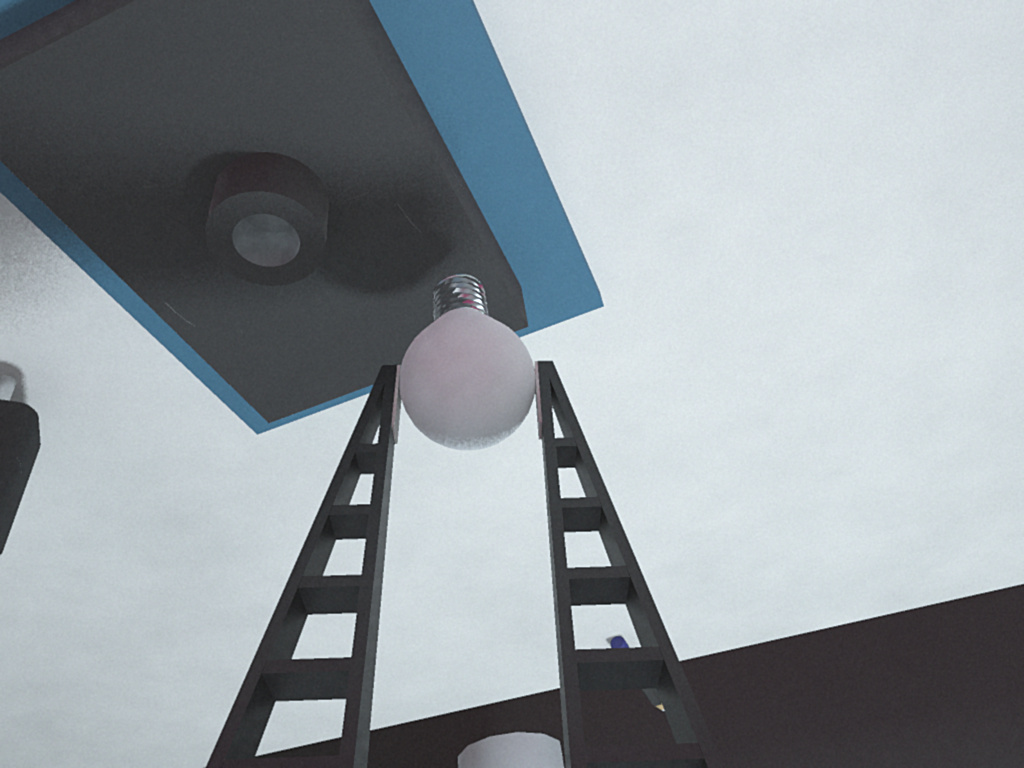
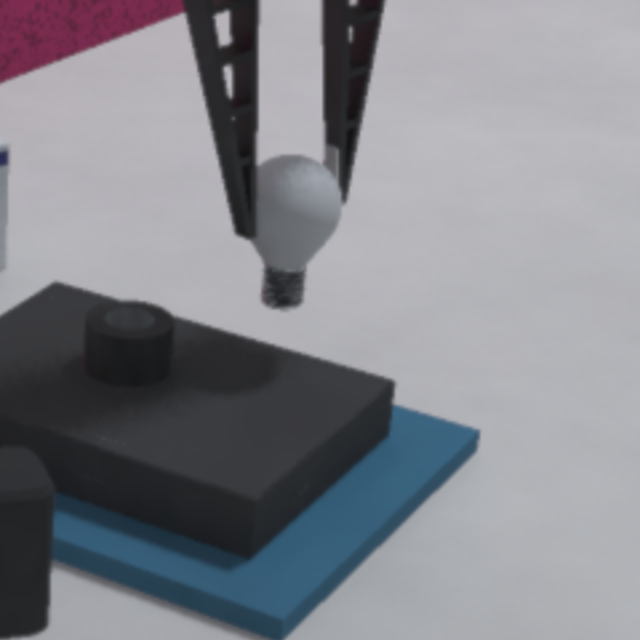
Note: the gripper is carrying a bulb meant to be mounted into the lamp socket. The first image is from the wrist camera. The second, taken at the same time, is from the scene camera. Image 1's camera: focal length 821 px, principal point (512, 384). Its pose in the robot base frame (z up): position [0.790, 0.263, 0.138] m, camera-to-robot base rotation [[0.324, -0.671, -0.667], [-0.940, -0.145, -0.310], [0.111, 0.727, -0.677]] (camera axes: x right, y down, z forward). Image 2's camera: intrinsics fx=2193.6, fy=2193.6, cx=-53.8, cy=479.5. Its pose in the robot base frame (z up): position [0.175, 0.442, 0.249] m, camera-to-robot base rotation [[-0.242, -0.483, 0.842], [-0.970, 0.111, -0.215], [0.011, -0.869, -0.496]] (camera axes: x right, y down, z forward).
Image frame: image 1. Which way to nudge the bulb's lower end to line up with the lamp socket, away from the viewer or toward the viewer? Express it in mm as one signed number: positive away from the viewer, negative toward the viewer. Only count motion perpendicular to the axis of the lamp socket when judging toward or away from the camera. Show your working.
Image 1: leading end at (458, 293), lamp socket at (266, 240)
Image 2: leading end at (281, 301), lamp socket at (129, 318)
Let g be the gap along the axis, d the offset away from image 1's camera, and s the offset to the right in image 1
s ≈ 41.0 mm
In image 1 it looks 3.5 mm out along the axis: 0.61 g + 0.78 d - 0.15 s = 3.5
In image 2 it looks 6.7 mm out along the axis: 0.9 g - 0.37 d + 0.22 s = 6.7
Solving: g = 1.9 mm, d = 10.9 mm
Answer: -10.9
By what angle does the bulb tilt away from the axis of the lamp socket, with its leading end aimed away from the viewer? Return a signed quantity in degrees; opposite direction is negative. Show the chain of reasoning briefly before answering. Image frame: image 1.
If it were straight, the bulb would be seen about 41° from end-on
It's seen about 40° from end-on
Its tail end leans 41 - 40 = 1° toward the viewer, so its leading end points away from the viewer
Answer: 1
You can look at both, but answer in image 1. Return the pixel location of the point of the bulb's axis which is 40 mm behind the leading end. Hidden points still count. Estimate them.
(472, 428)
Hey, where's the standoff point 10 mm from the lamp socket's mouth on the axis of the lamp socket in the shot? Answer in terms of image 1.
(261, 271)
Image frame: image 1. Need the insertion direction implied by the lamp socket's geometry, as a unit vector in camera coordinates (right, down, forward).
[-0.11, -0.73, 0.68]
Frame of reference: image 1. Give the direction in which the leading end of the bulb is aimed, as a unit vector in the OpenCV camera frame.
[-0.11, -0.72, 0.69]
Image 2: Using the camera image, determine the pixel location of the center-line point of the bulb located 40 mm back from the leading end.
(293, 162)
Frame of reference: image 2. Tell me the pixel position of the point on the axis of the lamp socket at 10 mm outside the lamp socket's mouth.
(131, 284)
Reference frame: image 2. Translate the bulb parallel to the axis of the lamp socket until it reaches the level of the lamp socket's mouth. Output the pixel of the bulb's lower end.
(281, 308)
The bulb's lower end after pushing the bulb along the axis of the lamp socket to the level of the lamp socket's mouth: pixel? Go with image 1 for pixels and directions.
(458, 287)
